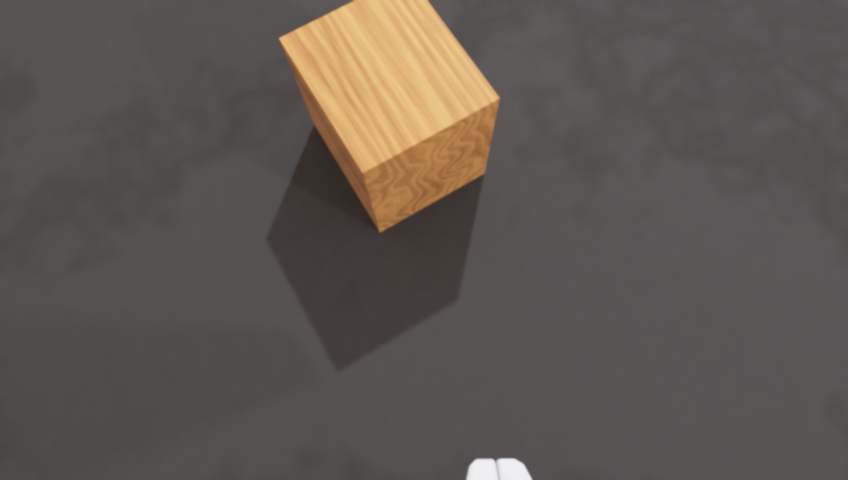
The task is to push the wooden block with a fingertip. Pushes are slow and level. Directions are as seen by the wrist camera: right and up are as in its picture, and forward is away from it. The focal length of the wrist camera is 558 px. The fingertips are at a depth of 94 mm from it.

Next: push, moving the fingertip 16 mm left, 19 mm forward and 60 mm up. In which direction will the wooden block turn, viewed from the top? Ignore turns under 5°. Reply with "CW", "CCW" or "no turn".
no turn

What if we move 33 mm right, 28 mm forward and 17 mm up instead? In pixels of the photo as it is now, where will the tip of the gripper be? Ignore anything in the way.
(627, 340)

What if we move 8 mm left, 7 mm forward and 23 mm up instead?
(446, 332)
